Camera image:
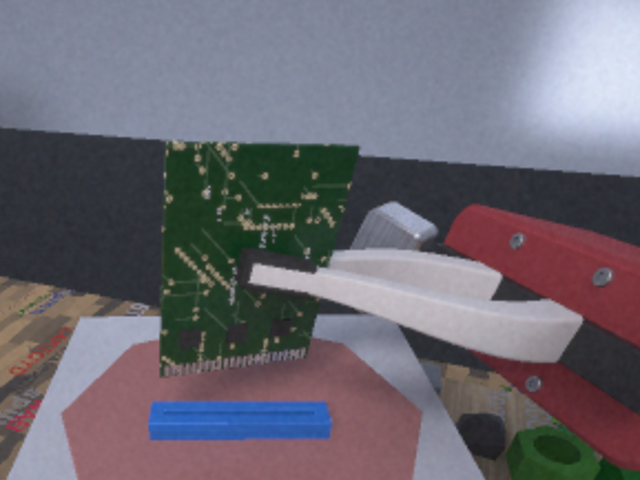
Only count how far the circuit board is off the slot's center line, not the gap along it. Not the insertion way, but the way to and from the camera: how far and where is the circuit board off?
2.3 mm too far from the camera
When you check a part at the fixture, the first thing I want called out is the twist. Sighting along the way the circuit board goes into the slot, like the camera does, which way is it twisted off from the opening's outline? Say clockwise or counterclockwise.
counterclockwise
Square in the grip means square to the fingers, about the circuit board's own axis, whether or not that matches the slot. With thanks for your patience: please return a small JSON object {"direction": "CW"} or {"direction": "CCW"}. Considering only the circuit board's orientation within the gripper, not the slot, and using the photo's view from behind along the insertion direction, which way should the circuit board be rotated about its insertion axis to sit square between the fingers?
{"direction": "CW"}
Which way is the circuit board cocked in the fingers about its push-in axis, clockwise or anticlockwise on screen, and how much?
anticlockwise, 11°
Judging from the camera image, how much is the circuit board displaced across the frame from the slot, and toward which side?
1.3 mm toward the left
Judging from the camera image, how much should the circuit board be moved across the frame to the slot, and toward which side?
1.3 mm toward the right
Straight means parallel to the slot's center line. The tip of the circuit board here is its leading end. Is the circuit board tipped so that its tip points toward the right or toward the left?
Its tip points toward the left.
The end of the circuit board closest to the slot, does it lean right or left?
It leans left.
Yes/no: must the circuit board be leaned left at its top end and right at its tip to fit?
yes
